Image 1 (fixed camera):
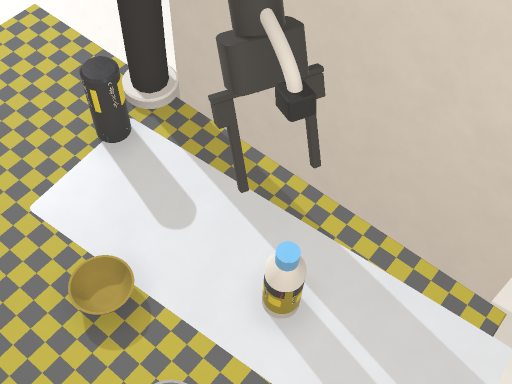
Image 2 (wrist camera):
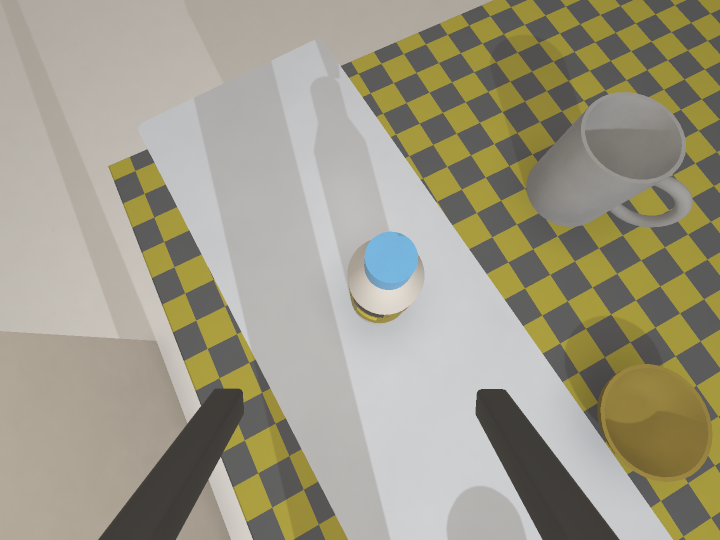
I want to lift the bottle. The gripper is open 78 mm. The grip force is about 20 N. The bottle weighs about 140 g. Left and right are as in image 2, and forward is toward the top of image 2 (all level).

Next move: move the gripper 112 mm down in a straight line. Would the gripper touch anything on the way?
No.
